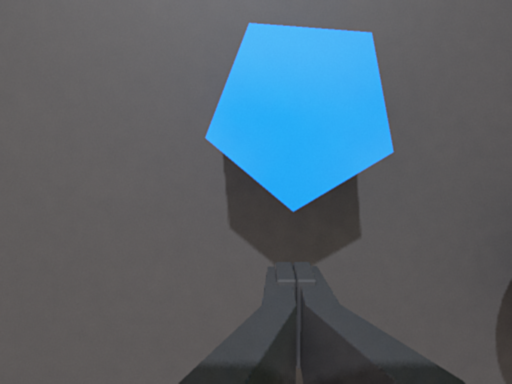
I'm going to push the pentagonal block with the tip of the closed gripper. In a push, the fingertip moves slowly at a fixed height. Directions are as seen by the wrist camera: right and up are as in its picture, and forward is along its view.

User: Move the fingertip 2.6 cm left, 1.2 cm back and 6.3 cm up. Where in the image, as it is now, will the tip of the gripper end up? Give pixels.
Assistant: [202, 89]

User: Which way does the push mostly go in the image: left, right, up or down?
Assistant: up

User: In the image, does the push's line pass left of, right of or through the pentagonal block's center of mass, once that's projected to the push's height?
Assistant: Left of it

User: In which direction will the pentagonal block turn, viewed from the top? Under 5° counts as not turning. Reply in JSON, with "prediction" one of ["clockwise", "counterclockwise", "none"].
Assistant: {"prediction": "clockwise"}

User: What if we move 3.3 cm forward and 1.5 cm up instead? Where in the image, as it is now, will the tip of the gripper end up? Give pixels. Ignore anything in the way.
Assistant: [284, 240]

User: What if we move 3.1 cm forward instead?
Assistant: [284, 280]
